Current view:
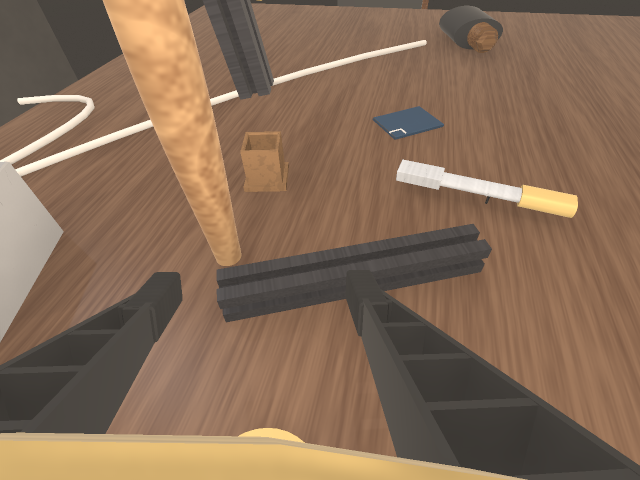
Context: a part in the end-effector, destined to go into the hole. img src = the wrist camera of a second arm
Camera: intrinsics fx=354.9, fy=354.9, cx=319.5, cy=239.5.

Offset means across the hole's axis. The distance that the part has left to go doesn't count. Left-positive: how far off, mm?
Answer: -2.3 mm
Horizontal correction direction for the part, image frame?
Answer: left
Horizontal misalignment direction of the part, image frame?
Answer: right
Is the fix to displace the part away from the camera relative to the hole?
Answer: No
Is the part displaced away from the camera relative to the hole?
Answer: Yes
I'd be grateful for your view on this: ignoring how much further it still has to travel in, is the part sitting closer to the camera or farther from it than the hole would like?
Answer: farther
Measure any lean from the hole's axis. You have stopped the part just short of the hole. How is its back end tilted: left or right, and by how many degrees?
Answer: Left, 10°
